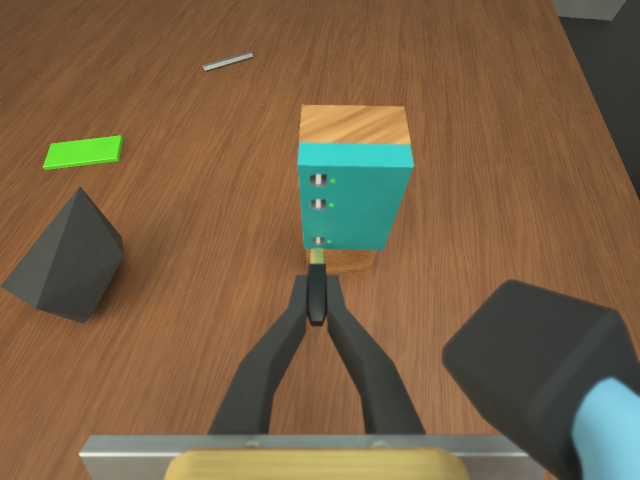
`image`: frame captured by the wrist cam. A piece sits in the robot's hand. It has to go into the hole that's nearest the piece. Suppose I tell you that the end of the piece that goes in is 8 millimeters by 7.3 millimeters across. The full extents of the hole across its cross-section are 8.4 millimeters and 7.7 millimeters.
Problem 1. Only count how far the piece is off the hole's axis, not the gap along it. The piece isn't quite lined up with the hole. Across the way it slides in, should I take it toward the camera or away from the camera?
toward
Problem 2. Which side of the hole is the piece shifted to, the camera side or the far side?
The far side, 3.4 mm.
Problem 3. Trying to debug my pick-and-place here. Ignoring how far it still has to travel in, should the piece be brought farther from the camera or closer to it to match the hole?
Closer
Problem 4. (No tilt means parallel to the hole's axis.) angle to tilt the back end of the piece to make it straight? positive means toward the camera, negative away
-7°
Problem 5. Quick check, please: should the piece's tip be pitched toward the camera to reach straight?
Yes
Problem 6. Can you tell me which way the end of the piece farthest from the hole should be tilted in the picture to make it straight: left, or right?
Left
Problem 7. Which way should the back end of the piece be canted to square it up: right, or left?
It should be canted left.
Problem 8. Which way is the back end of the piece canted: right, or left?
It's canted right.
